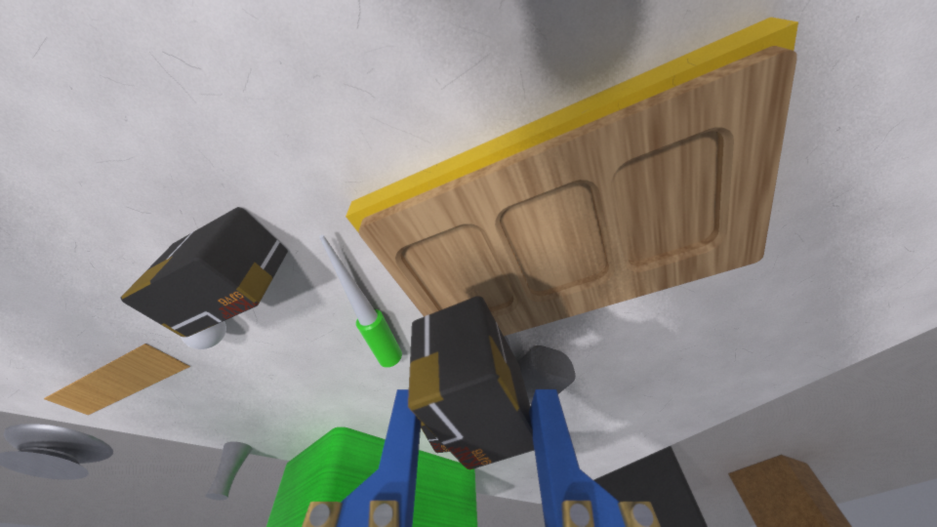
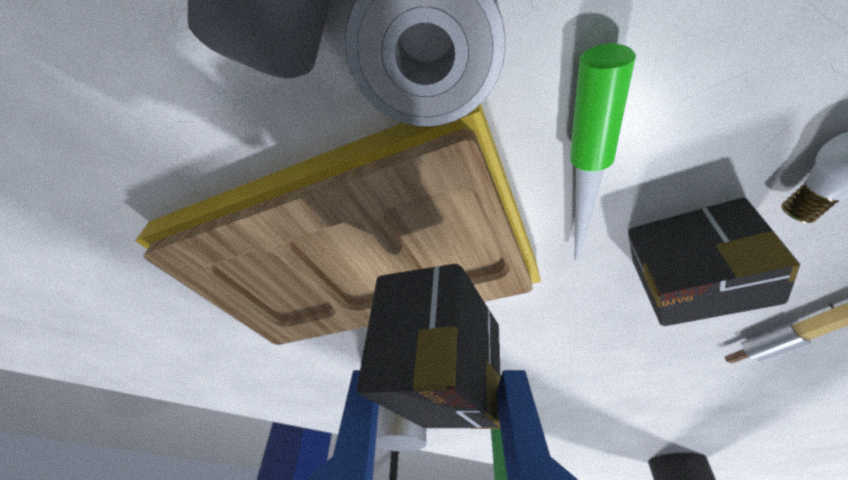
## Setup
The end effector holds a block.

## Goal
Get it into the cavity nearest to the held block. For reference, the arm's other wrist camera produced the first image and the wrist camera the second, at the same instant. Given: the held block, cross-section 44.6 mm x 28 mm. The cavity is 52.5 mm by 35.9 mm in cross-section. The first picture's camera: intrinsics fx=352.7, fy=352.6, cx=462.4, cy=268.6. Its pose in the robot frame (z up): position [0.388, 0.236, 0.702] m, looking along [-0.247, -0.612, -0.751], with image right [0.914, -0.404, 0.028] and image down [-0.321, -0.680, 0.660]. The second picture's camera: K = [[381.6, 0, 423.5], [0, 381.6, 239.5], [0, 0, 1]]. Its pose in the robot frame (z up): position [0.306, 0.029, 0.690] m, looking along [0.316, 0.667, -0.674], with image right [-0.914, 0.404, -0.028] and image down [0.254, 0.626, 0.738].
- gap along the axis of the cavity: 0.0296 m
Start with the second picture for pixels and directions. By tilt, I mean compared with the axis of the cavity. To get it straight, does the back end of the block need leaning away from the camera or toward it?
Toward the camera
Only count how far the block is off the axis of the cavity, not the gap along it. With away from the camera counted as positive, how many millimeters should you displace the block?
5.6 mm
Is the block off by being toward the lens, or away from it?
Toward the lens, 5.6 mm.
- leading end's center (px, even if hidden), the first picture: (468, 345)
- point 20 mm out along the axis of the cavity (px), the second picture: (448, 288)
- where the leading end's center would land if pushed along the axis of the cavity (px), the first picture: (466, 291)
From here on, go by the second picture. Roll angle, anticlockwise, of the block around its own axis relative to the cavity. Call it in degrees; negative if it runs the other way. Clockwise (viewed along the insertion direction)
-1
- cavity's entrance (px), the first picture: (460, 282)
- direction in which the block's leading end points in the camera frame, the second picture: [0.09, -0.81, 0.59]
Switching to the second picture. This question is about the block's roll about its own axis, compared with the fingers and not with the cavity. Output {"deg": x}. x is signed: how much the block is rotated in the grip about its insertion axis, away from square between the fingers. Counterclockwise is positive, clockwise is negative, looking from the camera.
{"deg": 24}
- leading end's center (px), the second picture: (442, 301)
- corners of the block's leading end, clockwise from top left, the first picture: (412, 321), (479, 295), (517, 366), (460, 386)
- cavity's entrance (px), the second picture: (448, 247)
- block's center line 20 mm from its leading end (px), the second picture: (439, 360)
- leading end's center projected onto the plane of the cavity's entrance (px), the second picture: (442, 237)
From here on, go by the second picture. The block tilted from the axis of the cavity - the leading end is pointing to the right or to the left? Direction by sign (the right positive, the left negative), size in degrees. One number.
4
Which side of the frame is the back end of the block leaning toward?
Left
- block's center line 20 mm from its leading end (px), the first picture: (474, 388)
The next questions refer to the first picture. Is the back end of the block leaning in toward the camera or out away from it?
toward
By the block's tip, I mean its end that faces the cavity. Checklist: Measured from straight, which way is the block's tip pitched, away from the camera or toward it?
The tip is pitched 6° away from the camera.
